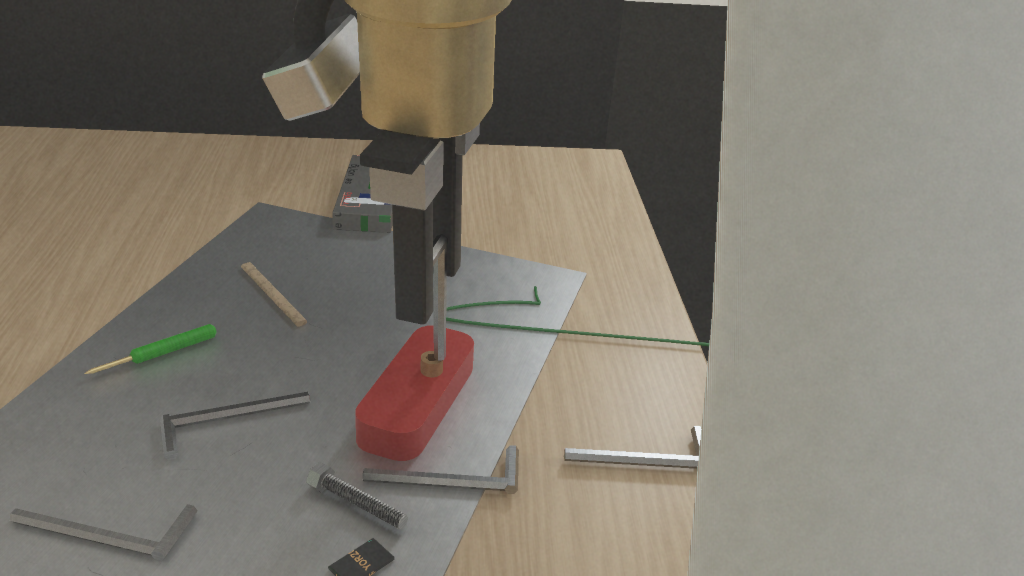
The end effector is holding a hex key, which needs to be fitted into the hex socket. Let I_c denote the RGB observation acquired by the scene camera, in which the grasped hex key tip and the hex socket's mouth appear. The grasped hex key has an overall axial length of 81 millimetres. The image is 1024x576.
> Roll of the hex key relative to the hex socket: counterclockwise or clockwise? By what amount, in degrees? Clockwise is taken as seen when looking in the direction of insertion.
Can't tell exactly from this view: probably between 18 degrees clockwise and 14 degrees counterclockwise. A closer look or another angle would help.

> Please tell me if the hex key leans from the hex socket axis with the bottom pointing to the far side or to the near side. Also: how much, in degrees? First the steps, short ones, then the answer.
Bottom at (439, 357)
50 mm back along its center line: (440, 285)
If it were straight, that would be at (442, 283)
The difference has a component of 2.7 px to the near side
At about 0.99 px/mm, that's 2.7 / 0.99 = 2.7 mm
Its back end leans asin(2.7 / 50) = 3° that way, so its bottom points to the far side
Answer: far side, 3 degrees

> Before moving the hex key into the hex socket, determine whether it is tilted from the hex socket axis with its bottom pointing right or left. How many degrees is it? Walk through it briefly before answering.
Bottom at (439, 357)
50 mm back along its center line: (440, 285)
If it were straight, that would be at (442, 283)
The difference has a component of 2.5 px left
At about 1.86 px/mm, that's 2.5 / 1.86 = 1.3 mm
Its back end leans asin(1.3 / 50) = 1° that way, so its bottom points right
Answer: right, 1 degree

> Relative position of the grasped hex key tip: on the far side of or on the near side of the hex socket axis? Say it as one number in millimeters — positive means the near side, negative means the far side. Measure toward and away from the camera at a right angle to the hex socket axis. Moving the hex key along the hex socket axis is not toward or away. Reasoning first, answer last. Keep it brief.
Bottom at (439, 357), hex socket at (432, 357)
Gap along the axis ≈ 1.3 mm
Pushed straight in, it lands at (439, 359)
Its miss has a component of 1.8 px to the near side
Scale that way ≈ 1.05 px/mm
Offset = 1.8 / 1.05 = 1.7 mm
Answer: 1.7
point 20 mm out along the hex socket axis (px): (432, 328)
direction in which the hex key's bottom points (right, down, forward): [-0.05, 0.81, 0.58]
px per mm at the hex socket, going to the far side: 1.0
